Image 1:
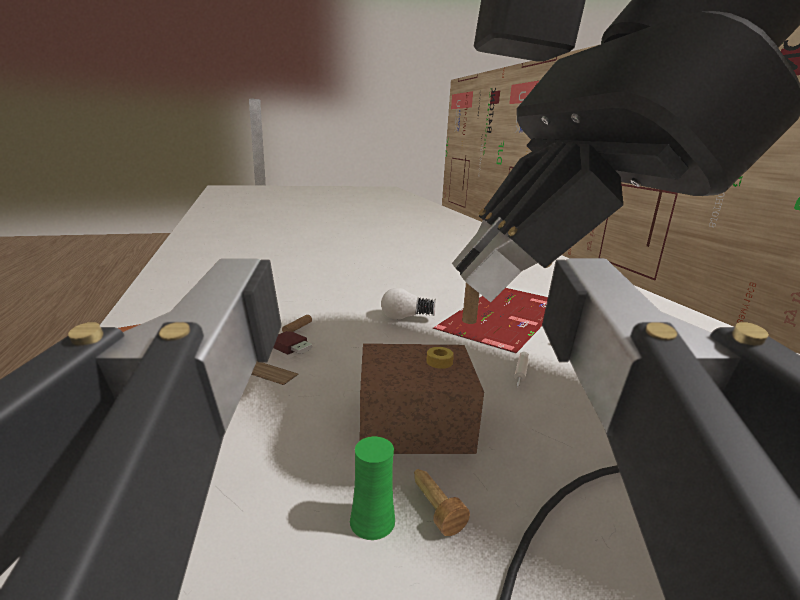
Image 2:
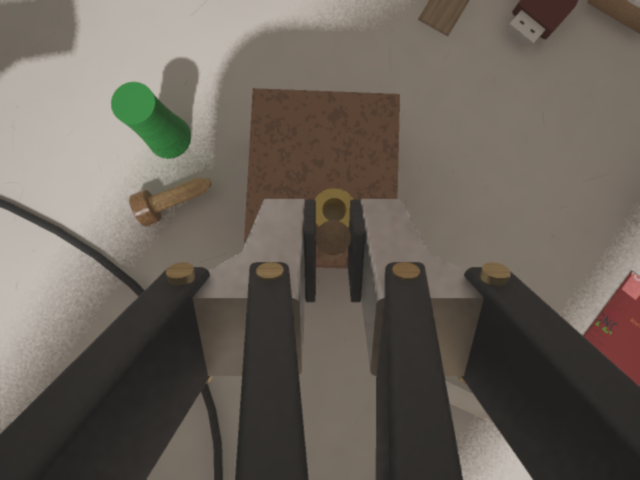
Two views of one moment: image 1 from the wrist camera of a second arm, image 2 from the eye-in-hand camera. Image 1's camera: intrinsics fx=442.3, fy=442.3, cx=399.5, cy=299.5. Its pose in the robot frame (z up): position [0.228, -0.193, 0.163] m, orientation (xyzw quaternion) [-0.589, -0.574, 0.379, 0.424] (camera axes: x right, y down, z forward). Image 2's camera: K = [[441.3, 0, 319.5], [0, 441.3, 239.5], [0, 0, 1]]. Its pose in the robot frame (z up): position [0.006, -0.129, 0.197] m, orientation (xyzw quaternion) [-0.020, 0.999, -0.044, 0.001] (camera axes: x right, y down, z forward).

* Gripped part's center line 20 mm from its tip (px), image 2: (331, 241)
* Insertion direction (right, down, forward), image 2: [0.00, 0.09, 1.00]

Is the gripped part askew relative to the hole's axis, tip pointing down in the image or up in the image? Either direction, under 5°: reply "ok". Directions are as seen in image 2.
ok
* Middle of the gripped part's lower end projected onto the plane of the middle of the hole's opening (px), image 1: (465, 353)

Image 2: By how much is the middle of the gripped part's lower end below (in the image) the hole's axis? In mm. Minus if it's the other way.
15

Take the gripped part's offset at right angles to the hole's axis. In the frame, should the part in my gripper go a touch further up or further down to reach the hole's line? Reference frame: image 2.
up
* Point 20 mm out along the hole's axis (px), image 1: (443, 320)
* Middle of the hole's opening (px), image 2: (334, 209)
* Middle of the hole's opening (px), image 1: (440, 352)
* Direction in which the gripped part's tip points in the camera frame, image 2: [0.00, 0.09, 1.00]
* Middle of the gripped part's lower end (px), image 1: (469, 321)
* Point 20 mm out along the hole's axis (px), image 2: (336, 199)
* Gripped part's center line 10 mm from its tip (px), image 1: (470, 304)

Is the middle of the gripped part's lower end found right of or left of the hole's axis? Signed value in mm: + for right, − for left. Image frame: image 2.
-2
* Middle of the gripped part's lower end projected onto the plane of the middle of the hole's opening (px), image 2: (328, 251)
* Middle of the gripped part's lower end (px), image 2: (330, 247)
